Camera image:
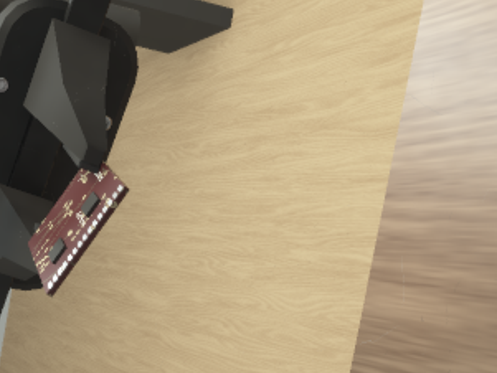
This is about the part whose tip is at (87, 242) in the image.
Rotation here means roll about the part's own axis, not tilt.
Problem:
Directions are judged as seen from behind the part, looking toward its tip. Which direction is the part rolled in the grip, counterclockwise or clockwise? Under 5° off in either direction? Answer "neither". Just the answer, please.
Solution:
Counterclockwise
